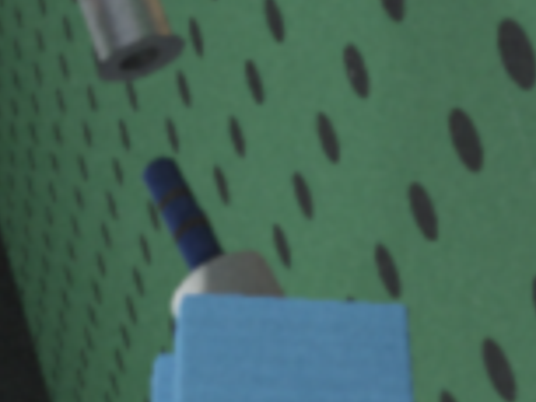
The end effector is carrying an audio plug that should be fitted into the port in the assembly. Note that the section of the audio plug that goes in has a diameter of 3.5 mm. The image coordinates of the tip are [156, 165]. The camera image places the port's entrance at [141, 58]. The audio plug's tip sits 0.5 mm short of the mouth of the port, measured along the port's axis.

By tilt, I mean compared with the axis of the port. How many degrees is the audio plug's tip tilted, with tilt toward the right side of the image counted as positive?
-7°
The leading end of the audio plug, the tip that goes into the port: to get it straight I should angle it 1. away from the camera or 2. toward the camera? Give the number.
2
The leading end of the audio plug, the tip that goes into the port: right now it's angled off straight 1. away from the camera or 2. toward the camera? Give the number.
1
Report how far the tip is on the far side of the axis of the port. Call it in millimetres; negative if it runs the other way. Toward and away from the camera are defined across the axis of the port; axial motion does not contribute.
24.7
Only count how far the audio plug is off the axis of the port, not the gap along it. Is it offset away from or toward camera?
Away
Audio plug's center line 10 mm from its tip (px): [201, 249]
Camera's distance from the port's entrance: 11.8 cm
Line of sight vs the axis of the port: 68°
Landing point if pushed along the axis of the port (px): [155, 160]
